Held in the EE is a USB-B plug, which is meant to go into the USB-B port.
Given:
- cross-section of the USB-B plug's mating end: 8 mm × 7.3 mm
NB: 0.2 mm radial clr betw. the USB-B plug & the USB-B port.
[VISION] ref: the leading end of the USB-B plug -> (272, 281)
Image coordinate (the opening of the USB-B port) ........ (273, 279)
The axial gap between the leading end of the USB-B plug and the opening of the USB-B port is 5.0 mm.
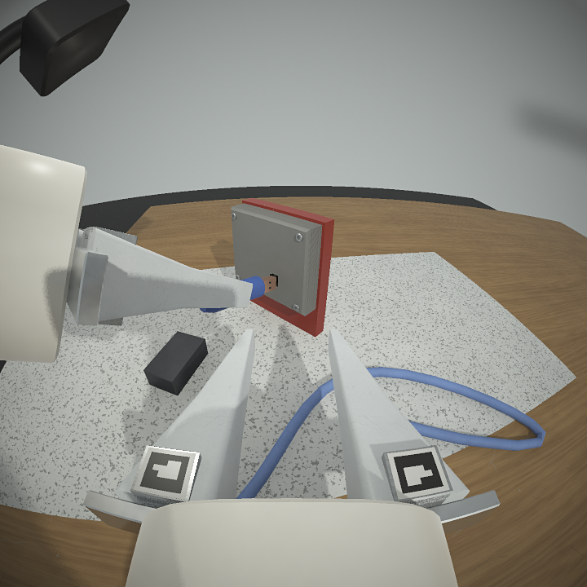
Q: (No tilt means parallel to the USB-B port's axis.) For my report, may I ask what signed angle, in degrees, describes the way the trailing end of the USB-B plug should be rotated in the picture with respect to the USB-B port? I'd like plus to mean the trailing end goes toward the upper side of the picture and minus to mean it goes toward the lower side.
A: -8°

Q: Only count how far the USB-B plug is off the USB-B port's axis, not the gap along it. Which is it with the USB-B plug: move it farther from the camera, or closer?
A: Move it farther from the camera, 3.9 mm.

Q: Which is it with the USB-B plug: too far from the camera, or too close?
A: Too close to the camera, 3.9 mm.

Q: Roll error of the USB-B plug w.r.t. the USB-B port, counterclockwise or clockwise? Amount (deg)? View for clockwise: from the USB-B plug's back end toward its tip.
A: Hard to tell from this view: somewhere between 18 degrees clockwise and 14 degrees counterclockwise. I'd look again from closer, or from another side.

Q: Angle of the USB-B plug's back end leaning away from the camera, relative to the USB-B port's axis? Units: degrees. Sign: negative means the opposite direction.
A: -4
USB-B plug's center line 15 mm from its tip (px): (254, 287)
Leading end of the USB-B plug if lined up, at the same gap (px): (268, 282)
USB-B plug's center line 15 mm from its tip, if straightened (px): (255, 290)
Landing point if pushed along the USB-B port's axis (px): (277, 278)
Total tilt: 9 degrees
